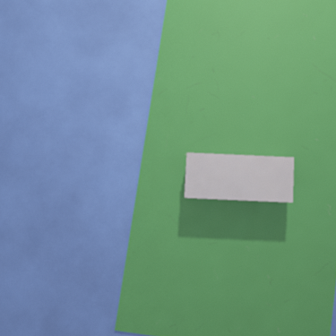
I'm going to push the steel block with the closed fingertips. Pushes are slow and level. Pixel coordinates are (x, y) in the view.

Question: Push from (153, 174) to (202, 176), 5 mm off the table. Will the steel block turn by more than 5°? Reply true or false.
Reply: false
